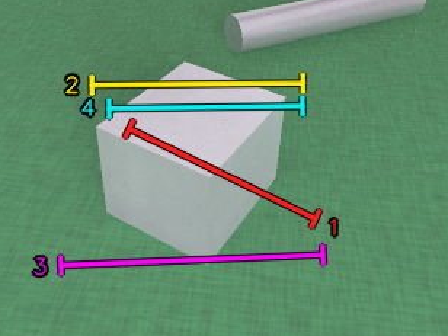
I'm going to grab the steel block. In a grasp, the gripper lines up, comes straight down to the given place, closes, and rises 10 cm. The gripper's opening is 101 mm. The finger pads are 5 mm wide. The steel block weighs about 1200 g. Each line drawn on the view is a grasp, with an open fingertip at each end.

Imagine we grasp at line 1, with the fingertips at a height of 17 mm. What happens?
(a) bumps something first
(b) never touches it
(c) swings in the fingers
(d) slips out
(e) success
e
